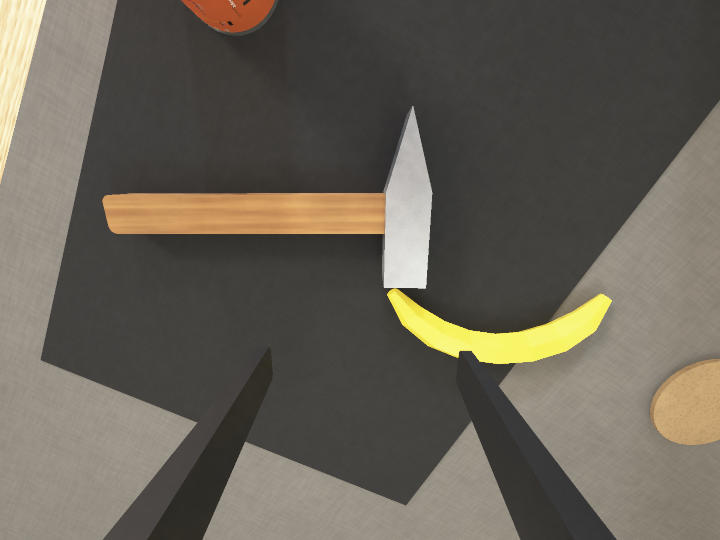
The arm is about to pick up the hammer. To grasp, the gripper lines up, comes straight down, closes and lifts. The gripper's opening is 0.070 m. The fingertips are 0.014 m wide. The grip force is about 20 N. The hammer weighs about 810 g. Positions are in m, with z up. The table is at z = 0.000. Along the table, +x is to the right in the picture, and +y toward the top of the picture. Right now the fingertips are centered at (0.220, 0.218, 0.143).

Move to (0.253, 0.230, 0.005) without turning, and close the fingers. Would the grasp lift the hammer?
Yes.

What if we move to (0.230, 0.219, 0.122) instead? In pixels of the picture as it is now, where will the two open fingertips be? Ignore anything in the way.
(308, 332) and (466, 335)

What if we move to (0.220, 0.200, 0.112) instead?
(294, 356) and (435, 358)
